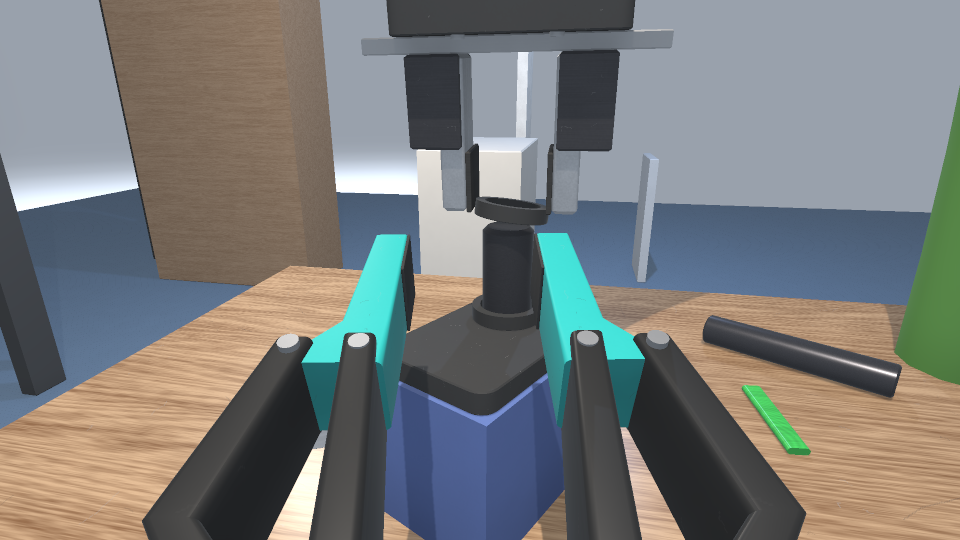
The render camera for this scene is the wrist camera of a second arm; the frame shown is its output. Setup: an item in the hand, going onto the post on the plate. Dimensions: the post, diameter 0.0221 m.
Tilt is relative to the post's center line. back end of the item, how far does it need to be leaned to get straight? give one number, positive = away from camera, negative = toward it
-4°

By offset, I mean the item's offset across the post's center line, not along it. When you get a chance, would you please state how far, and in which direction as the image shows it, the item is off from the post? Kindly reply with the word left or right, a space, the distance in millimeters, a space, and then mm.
right 0.9 mm

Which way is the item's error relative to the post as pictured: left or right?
Right

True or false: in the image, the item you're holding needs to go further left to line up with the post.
True

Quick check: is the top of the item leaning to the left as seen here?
No.
